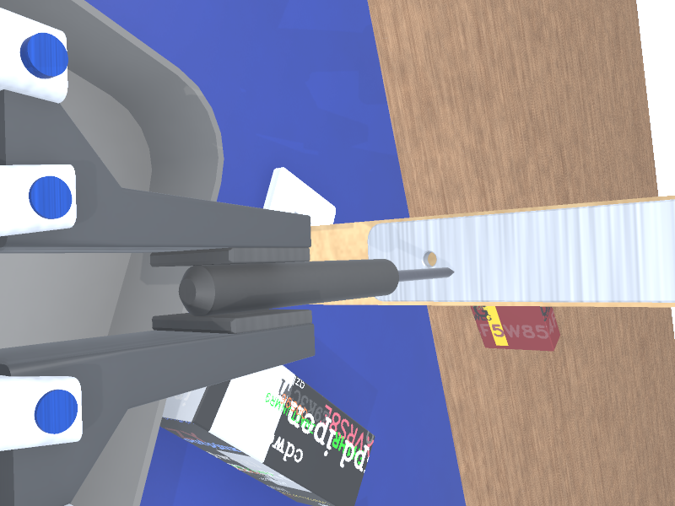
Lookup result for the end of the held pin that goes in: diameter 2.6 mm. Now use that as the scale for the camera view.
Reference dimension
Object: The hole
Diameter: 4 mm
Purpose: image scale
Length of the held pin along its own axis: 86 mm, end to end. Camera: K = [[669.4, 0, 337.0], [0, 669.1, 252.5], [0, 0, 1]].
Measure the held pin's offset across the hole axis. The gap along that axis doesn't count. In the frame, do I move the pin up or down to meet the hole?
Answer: up

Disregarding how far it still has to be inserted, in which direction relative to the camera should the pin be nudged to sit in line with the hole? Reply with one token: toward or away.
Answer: away

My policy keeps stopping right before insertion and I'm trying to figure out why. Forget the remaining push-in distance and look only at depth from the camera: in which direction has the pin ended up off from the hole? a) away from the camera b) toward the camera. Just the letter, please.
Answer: b

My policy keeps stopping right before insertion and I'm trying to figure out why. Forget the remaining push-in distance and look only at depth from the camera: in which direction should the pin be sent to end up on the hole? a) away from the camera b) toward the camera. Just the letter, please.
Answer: a
